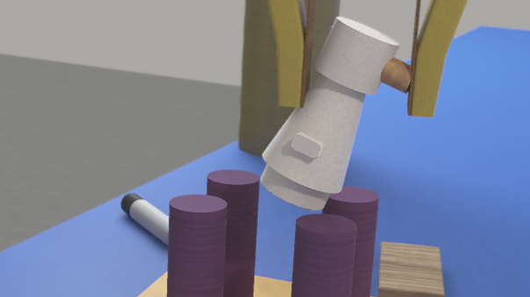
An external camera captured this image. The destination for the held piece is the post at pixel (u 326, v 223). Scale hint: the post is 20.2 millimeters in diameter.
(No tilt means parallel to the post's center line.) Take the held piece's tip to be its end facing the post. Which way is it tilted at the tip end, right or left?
left

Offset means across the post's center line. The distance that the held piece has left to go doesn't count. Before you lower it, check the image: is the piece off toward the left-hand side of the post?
Yes

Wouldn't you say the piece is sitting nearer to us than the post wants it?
No

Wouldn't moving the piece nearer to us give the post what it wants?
Yes

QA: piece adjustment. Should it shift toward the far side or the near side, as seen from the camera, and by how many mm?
Near side, 17.3 mm
